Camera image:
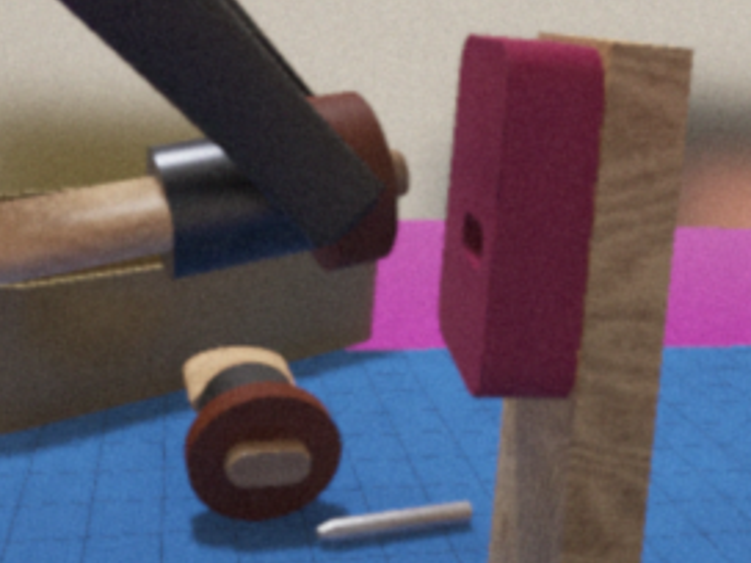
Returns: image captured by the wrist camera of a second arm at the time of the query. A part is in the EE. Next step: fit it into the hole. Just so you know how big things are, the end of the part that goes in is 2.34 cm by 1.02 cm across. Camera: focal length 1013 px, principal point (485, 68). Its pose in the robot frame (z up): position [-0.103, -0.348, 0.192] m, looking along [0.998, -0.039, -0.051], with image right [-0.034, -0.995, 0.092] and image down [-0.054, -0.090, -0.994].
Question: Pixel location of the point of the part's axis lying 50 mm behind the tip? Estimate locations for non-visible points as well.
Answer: (156, 213)

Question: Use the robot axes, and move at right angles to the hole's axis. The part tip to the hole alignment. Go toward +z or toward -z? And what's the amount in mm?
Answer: -z, 16 mm

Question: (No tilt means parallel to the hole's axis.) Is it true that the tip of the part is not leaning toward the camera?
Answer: Yes

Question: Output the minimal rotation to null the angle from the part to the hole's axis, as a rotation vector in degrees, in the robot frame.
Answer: [11, 2, -14]

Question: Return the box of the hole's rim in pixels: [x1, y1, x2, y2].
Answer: [462, 211, 482, 270]

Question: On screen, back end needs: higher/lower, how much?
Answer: Higher, 14°

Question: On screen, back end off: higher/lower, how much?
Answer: Lower, 14°

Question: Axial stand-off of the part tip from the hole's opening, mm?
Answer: 20 mm

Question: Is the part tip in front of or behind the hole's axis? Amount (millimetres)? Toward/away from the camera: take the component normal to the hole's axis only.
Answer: Can't tell exactly from this view: probably between 14 mm in front and 1 mm in front. A closer look or another angle would help.

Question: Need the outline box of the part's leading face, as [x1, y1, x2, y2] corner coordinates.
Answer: [375, 145, 410, 194]

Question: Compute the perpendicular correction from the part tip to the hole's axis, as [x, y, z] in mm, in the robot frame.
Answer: [4.8, 0.8, -15.9]

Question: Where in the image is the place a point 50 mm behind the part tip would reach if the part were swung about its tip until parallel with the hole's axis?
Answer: (154, 155)

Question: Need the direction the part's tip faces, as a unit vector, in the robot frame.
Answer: [0.39, -0.90, 0.20]

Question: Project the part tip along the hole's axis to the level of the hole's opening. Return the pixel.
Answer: (482, 174)

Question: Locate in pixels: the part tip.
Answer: (391, 169)

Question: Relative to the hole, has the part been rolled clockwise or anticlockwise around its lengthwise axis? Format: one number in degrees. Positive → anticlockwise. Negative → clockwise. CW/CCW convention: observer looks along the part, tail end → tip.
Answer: 2

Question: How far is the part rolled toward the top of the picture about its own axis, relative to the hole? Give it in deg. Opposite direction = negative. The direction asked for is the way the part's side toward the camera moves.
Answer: 2

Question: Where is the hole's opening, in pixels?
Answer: (472, 239)

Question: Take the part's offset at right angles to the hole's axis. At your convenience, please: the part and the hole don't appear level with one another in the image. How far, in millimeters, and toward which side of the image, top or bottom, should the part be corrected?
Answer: Toward the bottom, 15 mm

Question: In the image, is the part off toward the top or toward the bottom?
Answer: Top

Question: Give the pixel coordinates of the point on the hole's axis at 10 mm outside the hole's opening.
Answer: (429, 237)

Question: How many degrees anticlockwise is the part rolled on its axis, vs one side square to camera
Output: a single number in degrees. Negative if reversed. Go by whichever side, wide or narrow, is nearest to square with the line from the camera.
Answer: -10

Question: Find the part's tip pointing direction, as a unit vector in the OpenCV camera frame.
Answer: [0.90, -0.13, 0.42]

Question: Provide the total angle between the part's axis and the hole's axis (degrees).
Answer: 18 deg
